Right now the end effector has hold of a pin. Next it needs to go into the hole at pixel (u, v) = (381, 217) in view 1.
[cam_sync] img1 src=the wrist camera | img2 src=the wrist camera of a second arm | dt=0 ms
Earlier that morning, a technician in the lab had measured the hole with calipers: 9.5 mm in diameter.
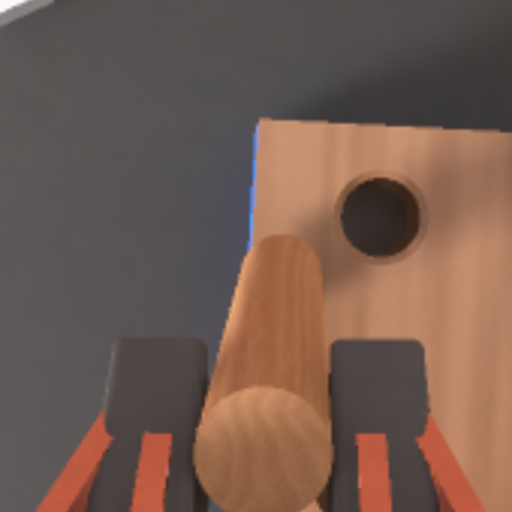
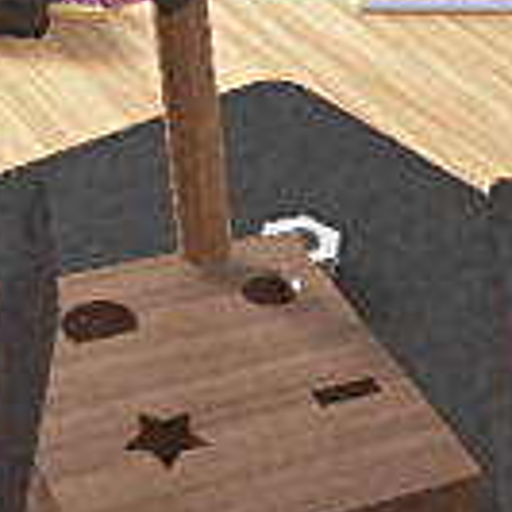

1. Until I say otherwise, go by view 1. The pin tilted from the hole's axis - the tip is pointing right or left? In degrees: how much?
0°
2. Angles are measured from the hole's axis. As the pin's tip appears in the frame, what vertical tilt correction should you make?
Tip tilted down
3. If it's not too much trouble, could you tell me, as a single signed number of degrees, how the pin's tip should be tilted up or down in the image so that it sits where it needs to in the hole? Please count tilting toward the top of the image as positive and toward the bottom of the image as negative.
-8°
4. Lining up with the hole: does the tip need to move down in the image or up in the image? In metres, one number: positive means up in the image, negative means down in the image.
+0.0065
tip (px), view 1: (281, 273)
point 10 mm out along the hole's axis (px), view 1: (385, 216)
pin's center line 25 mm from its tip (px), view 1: (277, 314)
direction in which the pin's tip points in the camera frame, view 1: [0.02, -0.11, 0.99]
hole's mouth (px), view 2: (268, 287)
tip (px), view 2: (205, 249)
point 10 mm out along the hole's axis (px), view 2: (272, 238)
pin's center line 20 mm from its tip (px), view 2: (195, 155)
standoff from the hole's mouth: 0.0022 m
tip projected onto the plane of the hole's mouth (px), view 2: (205, 259)
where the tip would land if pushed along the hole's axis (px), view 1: (282, 273)
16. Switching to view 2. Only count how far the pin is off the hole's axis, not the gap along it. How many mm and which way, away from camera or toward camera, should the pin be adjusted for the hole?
7.1 mm toward the camera.
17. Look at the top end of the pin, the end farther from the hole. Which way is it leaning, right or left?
Left
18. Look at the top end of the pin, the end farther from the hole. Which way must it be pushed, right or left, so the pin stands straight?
Right
